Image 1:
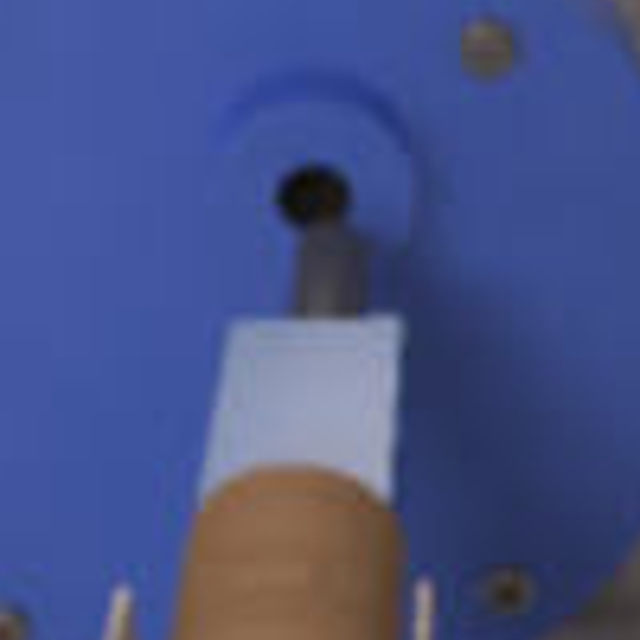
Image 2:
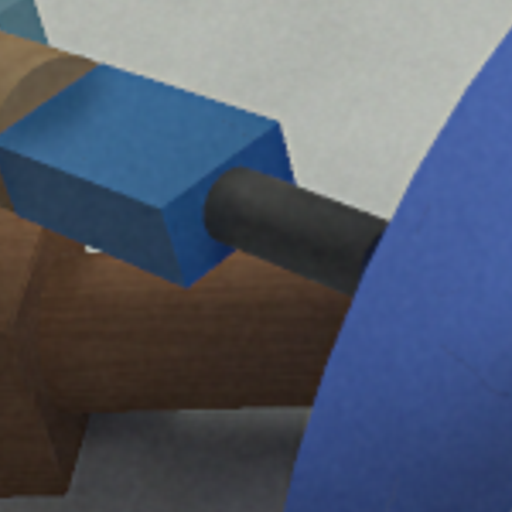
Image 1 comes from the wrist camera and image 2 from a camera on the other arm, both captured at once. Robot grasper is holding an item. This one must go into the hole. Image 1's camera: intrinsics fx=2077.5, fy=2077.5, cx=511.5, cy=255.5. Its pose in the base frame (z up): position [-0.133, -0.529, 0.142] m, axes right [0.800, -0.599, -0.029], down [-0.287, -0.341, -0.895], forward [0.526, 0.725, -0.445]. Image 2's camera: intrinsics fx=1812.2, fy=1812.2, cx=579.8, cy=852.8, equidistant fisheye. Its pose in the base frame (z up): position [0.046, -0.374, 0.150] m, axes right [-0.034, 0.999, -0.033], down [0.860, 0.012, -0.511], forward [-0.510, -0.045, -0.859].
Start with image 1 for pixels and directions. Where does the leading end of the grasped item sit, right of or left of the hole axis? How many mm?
1.5 mm right
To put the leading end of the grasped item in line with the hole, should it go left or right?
left
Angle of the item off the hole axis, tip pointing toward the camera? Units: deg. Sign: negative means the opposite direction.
+5.3
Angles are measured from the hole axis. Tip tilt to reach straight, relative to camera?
5.3° away from the camera.
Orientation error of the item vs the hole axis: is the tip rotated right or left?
right
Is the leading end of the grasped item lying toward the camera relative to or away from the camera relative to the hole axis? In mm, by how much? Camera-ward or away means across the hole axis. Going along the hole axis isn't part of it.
1.7 mm away
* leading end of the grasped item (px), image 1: (333, 250)
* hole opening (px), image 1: (314, 198)
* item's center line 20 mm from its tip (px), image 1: (316, 388)
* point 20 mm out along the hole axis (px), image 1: (316, 306)
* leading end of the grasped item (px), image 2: (387, 266)
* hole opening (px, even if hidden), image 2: (473, 266)
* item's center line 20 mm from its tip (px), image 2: (203, 193)
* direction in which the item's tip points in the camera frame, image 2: [0.78, 0.47, -0.41]
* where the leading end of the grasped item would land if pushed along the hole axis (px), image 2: (463, 296)
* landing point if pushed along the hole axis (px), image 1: (331, 216)
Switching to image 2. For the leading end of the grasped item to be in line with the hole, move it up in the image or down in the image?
up
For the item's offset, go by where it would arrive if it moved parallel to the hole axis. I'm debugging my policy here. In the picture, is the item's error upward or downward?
Downward
